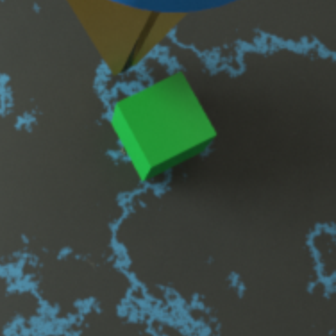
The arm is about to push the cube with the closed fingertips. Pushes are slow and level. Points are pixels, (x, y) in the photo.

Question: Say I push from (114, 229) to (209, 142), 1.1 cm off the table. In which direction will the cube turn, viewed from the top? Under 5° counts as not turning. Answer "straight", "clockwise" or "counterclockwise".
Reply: counterclockwise
